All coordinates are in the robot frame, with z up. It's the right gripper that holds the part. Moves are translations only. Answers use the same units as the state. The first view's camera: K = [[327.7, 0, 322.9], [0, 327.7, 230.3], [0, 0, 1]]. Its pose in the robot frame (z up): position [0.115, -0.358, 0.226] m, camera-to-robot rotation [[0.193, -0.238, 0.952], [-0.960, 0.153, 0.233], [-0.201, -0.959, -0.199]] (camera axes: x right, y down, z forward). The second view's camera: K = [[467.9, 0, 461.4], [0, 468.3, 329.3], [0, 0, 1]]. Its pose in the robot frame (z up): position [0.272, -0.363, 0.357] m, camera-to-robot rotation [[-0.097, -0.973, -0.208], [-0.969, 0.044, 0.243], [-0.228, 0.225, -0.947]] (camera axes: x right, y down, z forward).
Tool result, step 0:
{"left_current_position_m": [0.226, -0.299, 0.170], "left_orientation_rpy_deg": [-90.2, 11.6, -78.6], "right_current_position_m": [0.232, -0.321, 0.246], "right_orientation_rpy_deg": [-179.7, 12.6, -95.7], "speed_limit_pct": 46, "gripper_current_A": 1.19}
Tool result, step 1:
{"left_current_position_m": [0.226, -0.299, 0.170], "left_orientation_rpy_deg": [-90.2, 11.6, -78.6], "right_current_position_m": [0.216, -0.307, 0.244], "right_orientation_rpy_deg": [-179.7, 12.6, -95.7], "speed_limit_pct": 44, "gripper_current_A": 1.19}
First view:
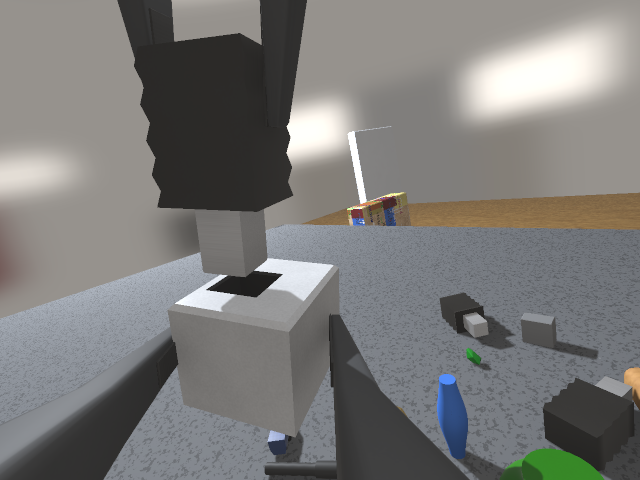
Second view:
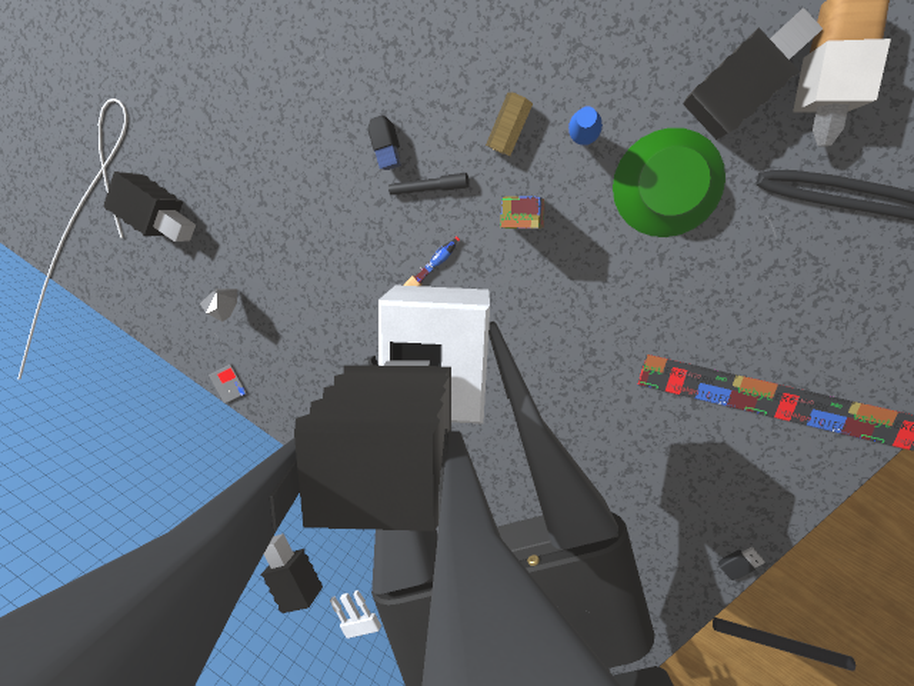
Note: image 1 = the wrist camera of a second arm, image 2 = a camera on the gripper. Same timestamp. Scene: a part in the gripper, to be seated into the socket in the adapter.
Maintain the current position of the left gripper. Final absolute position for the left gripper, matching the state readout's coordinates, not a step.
[0.226, -0.299, 0.170]
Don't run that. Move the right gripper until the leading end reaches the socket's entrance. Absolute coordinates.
[0.219, -0.308, 0.237]
